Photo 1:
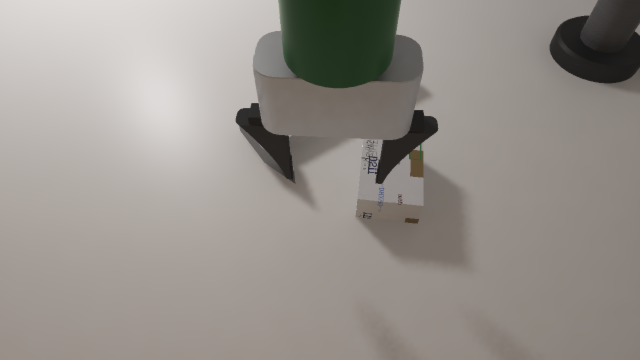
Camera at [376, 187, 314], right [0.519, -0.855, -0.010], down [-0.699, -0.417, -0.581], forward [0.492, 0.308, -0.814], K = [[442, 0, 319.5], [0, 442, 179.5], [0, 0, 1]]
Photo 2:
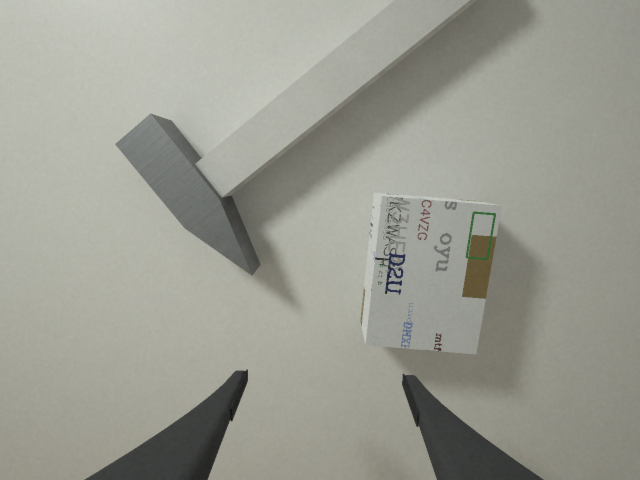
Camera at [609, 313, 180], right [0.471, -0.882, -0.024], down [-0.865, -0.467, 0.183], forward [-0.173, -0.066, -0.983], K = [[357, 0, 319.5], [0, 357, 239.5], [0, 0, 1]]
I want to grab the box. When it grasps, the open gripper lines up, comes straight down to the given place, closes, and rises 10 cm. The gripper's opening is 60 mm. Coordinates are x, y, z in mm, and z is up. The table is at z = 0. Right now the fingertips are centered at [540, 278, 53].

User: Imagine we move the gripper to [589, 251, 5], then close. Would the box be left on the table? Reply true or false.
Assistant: false

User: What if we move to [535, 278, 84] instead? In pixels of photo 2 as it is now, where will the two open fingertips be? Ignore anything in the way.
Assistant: [217, 446] and [414, 452]

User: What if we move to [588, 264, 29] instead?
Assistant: [337, 270] and [475, 273]

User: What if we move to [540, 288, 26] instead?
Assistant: [240, 332] and [370, 335]

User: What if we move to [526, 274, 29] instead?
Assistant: [254, 374] and [383, 377]

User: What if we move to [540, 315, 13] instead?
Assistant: [197, 297] and [319, 299]

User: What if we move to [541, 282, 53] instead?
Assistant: [238, 368] and [393, 372]

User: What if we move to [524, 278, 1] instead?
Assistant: [256, 344] and [367, 347]

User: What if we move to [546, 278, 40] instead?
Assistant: [261, 346] and [403, 350]
